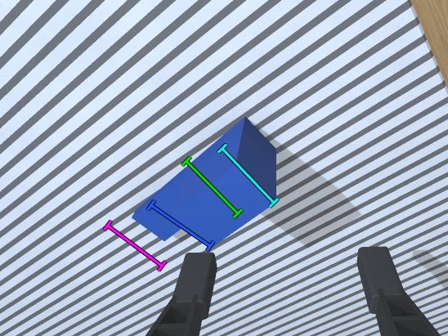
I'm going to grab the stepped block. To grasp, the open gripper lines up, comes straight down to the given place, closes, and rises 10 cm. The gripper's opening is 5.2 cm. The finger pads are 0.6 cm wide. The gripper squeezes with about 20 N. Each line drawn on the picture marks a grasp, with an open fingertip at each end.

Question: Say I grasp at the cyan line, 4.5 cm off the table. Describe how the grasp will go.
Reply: It's held firmly, and lifts cleanly.
